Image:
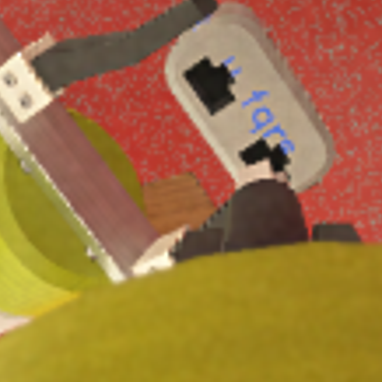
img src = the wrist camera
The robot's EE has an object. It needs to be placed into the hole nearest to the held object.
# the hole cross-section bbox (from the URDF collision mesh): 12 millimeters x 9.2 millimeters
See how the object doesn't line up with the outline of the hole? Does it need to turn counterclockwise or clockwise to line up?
counterclockwise
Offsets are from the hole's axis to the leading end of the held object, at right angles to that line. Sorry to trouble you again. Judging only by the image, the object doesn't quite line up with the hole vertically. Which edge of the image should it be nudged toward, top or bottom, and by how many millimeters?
Bottom, 1.9 mm
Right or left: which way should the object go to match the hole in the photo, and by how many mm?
Right, 1.5 mm
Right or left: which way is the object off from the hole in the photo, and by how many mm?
Left, 1.5 mm
